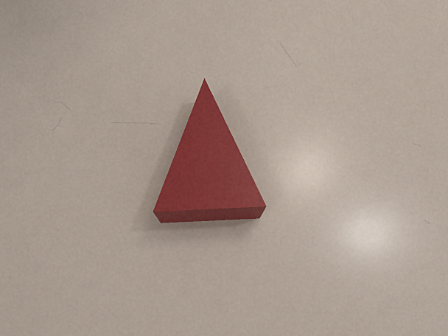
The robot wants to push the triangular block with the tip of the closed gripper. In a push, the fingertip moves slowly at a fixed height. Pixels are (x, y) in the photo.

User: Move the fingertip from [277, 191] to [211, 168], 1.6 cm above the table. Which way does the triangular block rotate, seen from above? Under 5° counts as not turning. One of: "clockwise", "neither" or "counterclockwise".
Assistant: clockwise
